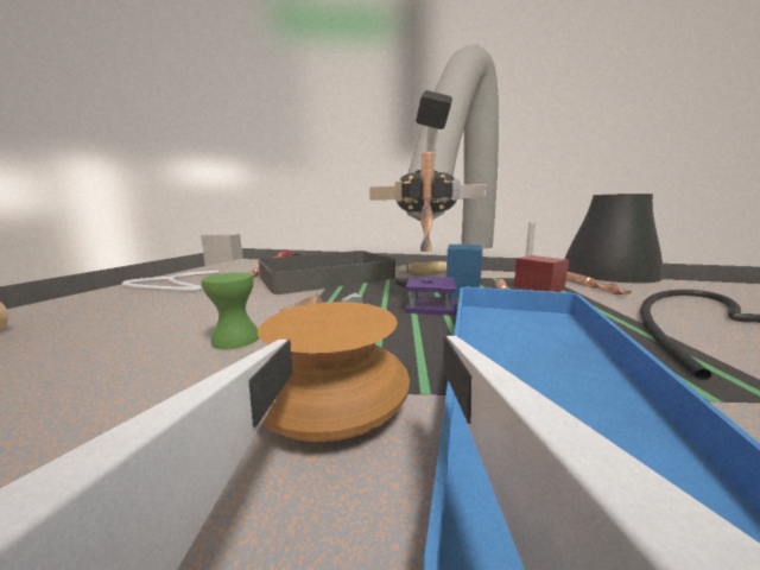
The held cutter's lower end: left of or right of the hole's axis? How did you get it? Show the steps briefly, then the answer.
Lower end at (426, 251), hole at (427, 281)
Gap along the axis ≈ 28.2 mm
Pushed straight in, it lands at (425, 282)
Its miss has a component of 2.0 px left
Scale that way ≈ 1.11 px/mm
Offset = 2.0 / 1.11 = 1.8 mm
Answer: left
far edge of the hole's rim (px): (427, 280)
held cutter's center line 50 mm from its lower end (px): (427, 192)
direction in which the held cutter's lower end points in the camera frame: [0.02, 0.97, 0.25]
